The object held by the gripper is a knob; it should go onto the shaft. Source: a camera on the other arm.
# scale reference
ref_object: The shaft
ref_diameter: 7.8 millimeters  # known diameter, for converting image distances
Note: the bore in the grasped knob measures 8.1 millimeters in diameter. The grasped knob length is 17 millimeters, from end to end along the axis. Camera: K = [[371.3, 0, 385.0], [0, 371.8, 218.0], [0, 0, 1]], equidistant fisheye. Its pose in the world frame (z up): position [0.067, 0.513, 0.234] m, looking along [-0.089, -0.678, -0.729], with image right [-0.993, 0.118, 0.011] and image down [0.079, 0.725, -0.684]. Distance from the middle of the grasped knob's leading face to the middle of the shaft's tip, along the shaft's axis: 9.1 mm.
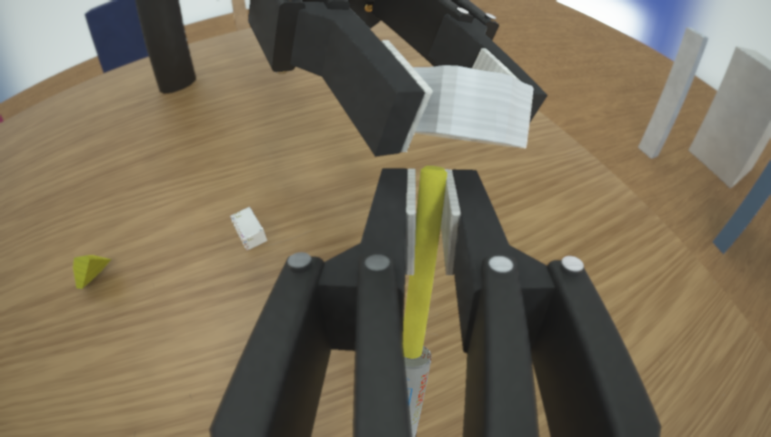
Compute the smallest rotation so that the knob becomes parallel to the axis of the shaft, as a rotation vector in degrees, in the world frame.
[-7, 3, 1]
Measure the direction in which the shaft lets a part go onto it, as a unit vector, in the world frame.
[0.12, 0.44, -0.89]
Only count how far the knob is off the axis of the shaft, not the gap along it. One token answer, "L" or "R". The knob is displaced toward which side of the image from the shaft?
R
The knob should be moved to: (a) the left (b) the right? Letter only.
a
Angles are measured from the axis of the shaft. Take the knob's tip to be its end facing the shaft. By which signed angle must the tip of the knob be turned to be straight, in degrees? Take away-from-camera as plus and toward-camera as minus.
+8°
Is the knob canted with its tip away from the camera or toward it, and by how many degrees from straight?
Tip toward the camera, 8°
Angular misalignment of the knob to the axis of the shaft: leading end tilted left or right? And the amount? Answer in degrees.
1° left
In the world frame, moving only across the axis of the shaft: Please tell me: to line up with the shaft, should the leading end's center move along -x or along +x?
+x
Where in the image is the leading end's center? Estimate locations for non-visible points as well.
(462, 138)
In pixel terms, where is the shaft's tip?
(434, 167)
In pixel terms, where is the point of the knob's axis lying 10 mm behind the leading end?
(467, 104)
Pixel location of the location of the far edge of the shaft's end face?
(434, 166)
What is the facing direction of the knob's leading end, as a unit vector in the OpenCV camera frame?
[-0.11, 0.97, 0.21]
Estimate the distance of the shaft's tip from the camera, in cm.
10.6 cm
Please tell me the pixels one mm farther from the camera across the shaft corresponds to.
0.7
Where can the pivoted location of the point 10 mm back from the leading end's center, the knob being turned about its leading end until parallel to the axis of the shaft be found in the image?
(466, 103)
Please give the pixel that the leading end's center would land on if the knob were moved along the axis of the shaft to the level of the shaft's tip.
(459, 170)
